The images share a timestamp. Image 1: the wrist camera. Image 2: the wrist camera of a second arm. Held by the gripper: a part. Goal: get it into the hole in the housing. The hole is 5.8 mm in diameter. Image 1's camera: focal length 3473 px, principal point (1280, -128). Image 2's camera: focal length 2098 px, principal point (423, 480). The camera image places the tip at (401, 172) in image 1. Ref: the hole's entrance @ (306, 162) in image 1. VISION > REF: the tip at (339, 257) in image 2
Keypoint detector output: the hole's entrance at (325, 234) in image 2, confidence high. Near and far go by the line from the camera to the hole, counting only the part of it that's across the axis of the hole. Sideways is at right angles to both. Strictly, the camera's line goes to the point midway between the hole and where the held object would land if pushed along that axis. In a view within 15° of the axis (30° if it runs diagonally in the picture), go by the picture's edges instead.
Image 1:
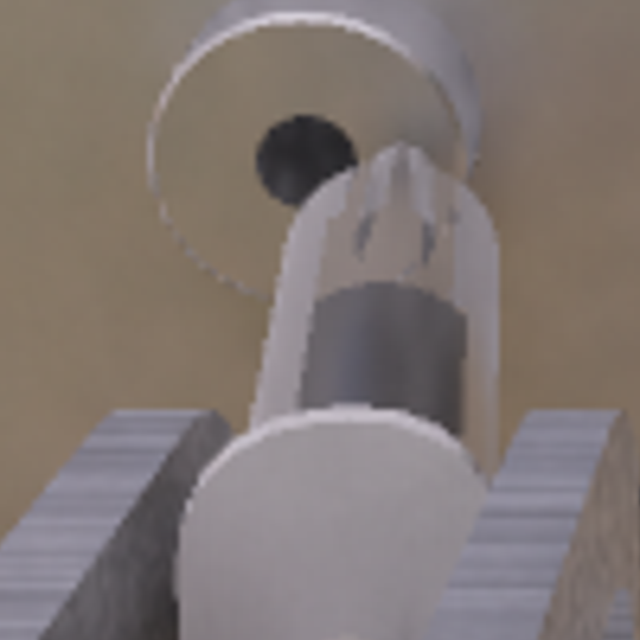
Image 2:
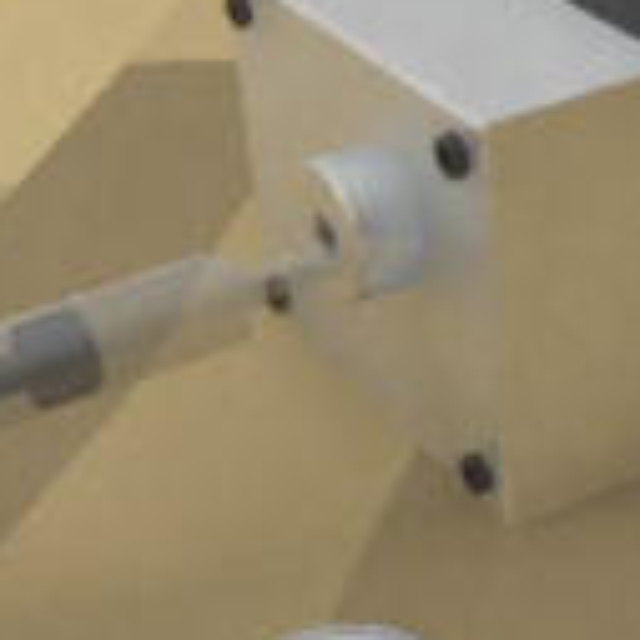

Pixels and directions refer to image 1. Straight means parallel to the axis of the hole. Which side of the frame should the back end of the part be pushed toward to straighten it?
Left
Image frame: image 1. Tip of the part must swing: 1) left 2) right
2
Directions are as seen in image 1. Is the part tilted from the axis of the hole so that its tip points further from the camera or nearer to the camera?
further
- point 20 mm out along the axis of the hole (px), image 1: (245, 291)
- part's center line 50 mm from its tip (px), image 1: (366, 507)
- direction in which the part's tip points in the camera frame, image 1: [-0.21, -0.21, 0.95]
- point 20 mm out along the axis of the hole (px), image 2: (172, 285)
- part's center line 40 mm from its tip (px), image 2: (31, 367)
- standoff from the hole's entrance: 1.1 mm
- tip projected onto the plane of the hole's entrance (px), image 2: (347, 254)
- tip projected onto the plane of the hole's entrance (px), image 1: (404, 166)
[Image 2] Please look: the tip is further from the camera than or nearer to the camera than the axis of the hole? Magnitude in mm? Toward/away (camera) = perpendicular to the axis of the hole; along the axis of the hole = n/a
nearer, 4.6 mm
